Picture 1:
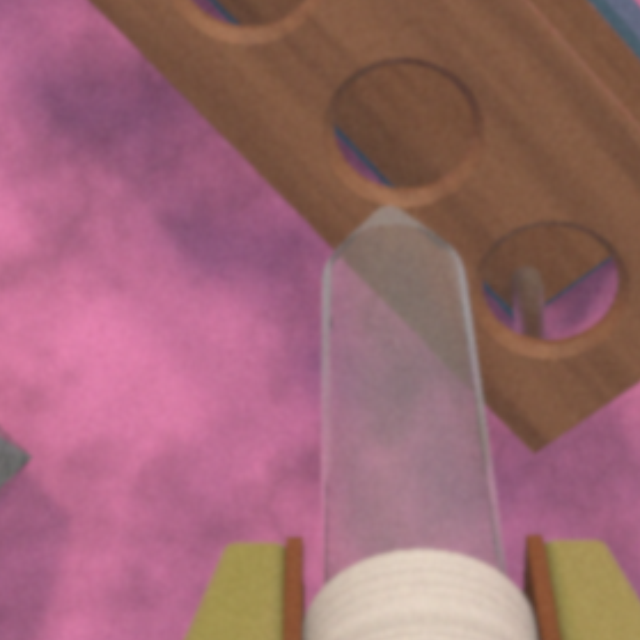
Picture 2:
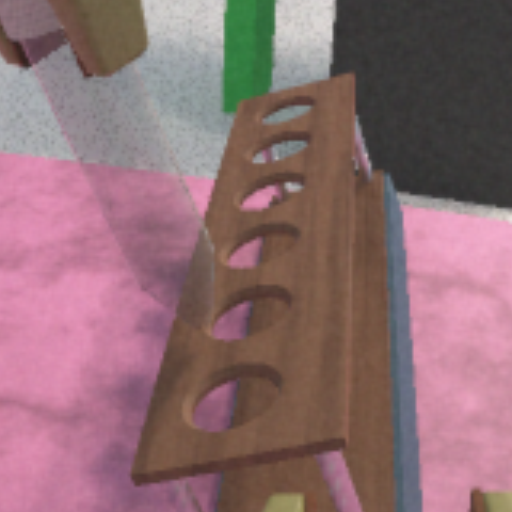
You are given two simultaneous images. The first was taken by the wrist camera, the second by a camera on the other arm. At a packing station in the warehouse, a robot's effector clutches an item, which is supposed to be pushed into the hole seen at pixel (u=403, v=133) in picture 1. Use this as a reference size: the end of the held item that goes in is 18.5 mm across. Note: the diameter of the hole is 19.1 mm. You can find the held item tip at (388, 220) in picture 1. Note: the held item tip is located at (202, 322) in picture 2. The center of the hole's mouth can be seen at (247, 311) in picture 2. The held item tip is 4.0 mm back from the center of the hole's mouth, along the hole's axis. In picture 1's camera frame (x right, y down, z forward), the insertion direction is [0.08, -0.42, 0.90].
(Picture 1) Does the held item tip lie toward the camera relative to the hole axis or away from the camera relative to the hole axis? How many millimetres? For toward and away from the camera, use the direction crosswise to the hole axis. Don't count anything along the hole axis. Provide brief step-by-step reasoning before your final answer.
Picture 1: leading end at (388, 220), hole at (403, 133)
Picture 2: leading end at (202, 322), hole at (247, 311)
Let g be the gap along the axis, d the offset away from picture 1's camera, and s the offset to the right in picture 1
s ≈ -1.3 mm
In picture 1 it looks 11.9 mm out along the axis: 0.39 g + 0.92 d + 0.01 s = 11.9
In picture 2 it looks 1.3 mm out along the axis: 0.87 g - 0.24 d - 0.43 s = 1.3
Solving: g = 4.0 mm, d = 11.3 mm
=> away, 11.3 mm
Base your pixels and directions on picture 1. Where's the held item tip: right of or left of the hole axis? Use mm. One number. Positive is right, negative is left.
-1.3
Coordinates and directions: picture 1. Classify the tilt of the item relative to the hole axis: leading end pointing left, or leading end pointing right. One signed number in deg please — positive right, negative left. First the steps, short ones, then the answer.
Leading end at (388, 220)
50 mm back along its center line: (405, 450)
If it were straight, that would be at (376, 420)
The difference has a component of 30.7 px right
At about 9.16 px/mm, that's 30.7 / 9.16 = 3.4 mm
Its back end leans asin(3.4 / 50) = 4° that way, so its leading end points left
=> -4
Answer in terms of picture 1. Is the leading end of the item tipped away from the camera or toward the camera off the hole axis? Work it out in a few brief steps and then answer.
If it were straight, the item would be seen about 26° from end-on
It's seen about 30° from end-on
Its back end leans 30 - 26 = 4° away from the camera, so its leading end points toward the camera
=> toward
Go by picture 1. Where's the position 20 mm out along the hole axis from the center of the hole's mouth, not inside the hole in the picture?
(400, 196)
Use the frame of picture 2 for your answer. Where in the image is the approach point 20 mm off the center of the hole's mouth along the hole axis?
(219, 238)
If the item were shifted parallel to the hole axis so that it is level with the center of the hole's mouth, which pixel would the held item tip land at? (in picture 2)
(207, 336)
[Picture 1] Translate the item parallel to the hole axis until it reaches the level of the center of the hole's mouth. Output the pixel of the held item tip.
(389, 207)
